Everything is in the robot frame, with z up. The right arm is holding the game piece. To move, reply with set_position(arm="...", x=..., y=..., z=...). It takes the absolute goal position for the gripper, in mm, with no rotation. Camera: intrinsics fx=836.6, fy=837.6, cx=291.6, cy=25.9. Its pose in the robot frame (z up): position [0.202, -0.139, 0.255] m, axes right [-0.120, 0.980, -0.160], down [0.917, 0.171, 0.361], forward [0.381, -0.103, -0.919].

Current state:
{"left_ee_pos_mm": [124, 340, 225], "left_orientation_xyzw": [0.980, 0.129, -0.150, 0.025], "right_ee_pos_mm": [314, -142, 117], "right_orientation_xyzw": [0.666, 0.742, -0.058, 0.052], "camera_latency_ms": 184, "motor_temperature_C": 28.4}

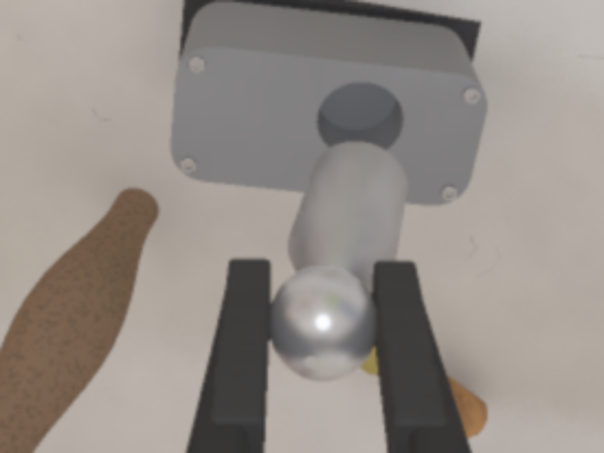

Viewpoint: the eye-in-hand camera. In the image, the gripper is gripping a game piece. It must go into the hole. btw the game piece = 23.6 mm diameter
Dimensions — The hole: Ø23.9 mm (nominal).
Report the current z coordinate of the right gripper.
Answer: 117

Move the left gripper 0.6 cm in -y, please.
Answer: set_position(arm="left", x=124, y=334, z=225)
